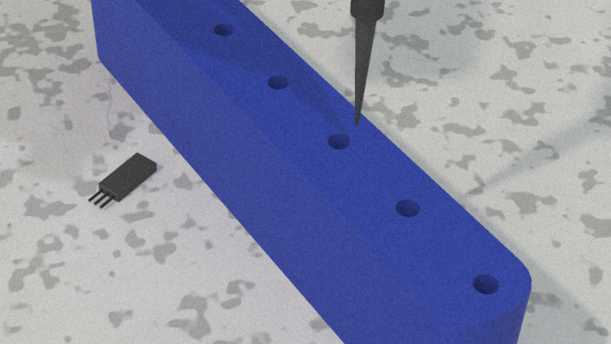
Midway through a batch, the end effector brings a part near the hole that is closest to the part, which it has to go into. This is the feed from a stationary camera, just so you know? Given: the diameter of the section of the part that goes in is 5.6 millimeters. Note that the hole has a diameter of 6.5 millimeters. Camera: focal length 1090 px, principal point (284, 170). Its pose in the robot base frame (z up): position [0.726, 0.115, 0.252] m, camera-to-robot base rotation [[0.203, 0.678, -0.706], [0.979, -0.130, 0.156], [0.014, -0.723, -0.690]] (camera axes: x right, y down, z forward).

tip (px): (356, 124)
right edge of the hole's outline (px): (350, 142)
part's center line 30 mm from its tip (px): (364, 33)
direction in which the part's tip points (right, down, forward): [-0.02, 0.74, 0.67]
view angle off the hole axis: 48°
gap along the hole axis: 7 mm
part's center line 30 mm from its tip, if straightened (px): (363, 35)
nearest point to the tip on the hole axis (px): (340, 121)
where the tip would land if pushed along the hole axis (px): (355, 144)

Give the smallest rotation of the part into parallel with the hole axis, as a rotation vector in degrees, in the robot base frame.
[1, 1, 0]

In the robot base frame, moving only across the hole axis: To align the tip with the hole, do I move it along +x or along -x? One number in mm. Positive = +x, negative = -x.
-2

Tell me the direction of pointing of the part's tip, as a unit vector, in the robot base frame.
[0.02, -0.02, -1.00]

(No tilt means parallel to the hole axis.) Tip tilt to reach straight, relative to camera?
2° away from the camera.

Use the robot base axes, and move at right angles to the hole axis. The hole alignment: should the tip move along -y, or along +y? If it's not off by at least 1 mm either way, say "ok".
-y

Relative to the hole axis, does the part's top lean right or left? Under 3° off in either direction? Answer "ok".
ok
